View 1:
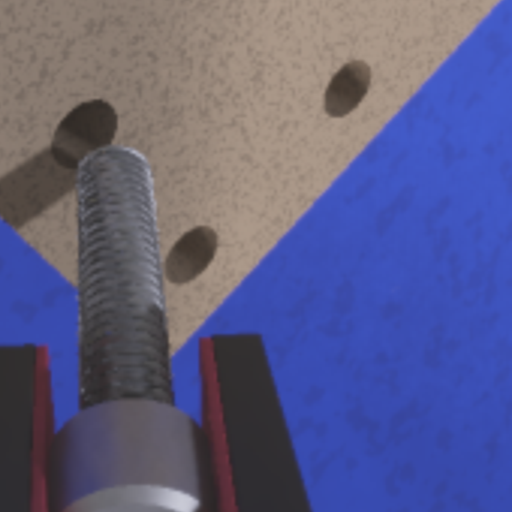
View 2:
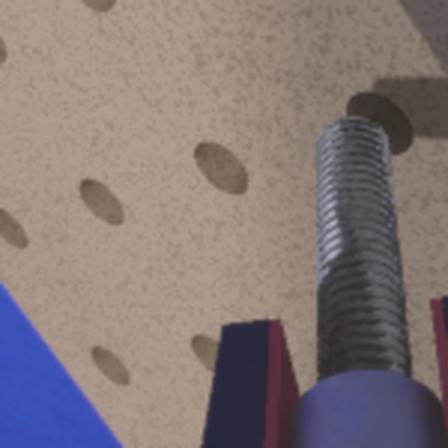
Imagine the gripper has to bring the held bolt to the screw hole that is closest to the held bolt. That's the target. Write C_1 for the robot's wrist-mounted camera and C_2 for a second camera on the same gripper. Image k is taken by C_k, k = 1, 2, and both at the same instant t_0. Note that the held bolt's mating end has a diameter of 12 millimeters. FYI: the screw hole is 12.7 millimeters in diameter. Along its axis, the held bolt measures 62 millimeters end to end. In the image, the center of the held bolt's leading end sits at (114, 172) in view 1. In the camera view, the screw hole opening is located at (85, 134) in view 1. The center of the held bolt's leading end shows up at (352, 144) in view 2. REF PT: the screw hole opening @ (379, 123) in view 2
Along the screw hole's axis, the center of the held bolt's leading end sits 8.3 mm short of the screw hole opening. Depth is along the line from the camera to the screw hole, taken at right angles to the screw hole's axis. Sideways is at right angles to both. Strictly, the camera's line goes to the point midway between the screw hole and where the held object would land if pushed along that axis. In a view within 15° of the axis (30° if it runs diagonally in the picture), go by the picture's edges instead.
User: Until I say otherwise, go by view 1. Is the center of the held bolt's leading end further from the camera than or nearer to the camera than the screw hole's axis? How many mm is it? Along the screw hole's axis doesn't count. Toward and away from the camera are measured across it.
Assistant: 2 mm further
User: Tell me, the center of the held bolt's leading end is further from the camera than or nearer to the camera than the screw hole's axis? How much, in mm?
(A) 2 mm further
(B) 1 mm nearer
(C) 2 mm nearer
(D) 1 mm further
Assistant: A
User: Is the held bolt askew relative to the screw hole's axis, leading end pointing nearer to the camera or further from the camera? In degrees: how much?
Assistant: 19 degrees further
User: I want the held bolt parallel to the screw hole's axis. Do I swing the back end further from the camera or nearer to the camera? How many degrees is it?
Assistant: 19 degrees further
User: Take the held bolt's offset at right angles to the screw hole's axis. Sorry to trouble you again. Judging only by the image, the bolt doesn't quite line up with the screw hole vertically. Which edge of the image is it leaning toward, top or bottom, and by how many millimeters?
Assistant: Bottom, 1 mm
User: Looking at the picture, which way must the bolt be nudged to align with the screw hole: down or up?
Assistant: Up
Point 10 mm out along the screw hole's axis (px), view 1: (119, 167)
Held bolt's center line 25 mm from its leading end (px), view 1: (120, 293)
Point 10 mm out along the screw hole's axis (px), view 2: (349, 162)
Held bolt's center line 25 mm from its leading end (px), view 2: (359, 264)
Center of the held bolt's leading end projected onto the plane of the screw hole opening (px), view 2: (377, 113)
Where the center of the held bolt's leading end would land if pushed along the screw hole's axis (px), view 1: (85, 145)
